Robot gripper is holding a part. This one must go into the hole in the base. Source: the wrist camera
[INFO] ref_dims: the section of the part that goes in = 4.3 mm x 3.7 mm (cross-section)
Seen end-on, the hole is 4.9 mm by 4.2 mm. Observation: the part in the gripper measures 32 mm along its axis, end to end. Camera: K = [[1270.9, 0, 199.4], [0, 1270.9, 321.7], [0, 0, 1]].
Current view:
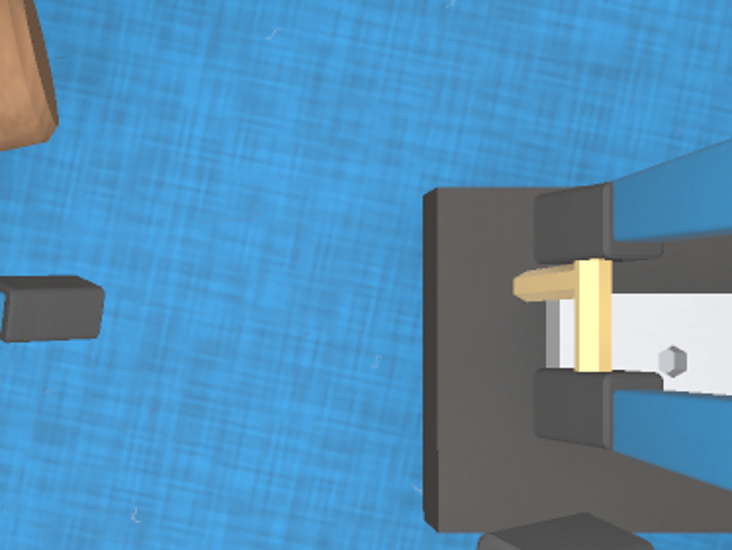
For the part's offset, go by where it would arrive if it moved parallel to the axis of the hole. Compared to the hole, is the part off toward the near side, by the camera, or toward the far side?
Toward the near side, 24 mm.
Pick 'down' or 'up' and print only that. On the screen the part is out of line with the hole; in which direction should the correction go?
down
